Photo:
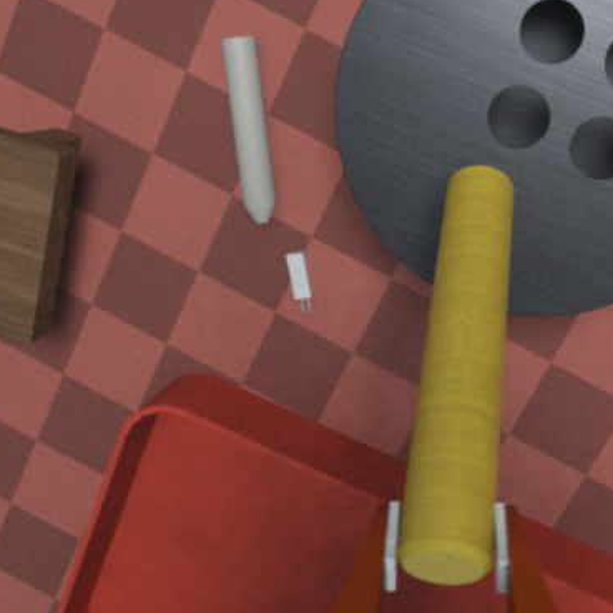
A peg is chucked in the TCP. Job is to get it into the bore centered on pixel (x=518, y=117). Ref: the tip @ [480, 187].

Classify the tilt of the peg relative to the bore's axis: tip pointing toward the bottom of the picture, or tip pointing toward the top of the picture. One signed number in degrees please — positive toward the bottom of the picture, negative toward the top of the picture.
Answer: -34

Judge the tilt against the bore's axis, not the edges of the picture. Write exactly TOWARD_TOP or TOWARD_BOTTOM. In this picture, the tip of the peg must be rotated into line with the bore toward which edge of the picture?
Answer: TOWARD_BOTTOM

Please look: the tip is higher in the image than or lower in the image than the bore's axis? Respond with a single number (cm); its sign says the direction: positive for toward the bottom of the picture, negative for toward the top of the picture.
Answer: 1.66

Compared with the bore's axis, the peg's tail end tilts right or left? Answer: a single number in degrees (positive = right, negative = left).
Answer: 0

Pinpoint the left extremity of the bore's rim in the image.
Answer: [487, 116]

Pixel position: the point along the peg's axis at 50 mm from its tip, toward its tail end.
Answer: [465, 341]

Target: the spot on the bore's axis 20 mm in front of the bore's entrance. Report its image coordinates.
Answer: [517, 122]

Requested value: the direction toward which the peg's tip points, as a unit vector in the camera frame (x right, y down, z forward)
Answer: [0.11, -0.73, 0.68]

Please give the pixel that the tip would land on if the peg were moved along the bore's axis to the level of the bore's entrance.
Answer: [486, 174]
